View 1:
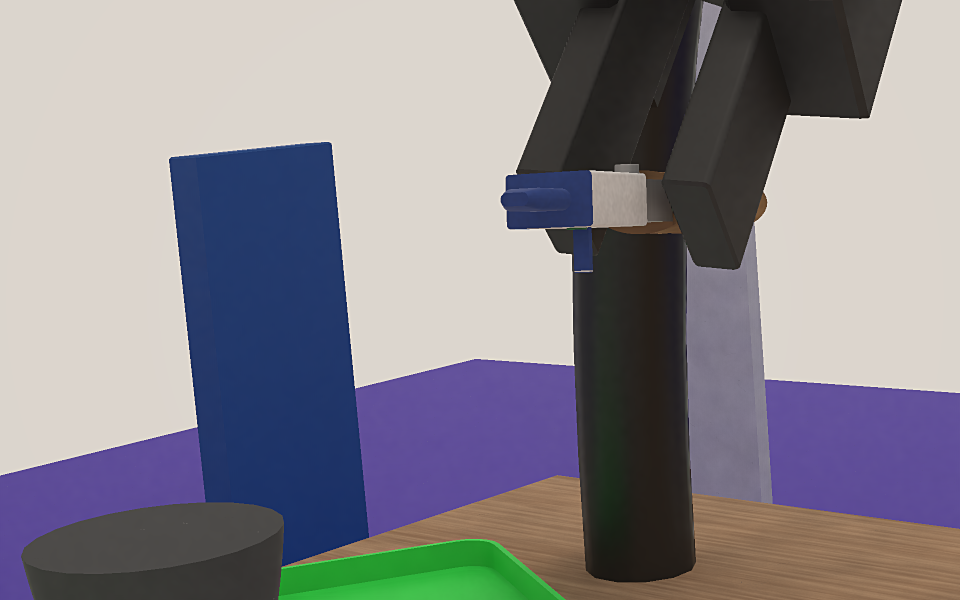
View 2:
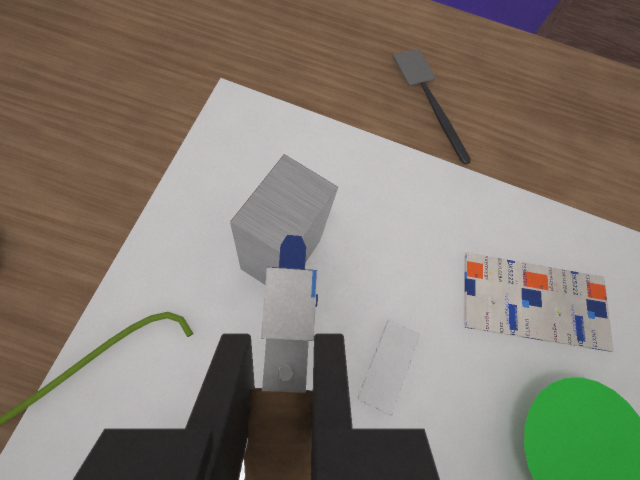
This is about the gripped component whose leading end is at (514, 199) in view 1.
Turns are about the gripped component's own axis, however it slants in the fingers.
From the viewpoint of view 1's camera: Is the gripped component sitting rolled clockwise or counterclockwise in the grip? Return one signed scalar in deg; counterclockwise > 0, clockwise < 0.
7

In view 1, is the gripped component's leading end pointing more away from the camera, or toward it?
Toward

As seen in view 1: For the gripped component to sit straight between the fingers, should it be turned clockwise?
Yes

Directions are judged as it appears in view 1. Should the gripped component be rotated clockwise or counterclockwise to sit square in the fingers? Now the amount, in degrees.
7° clockwise
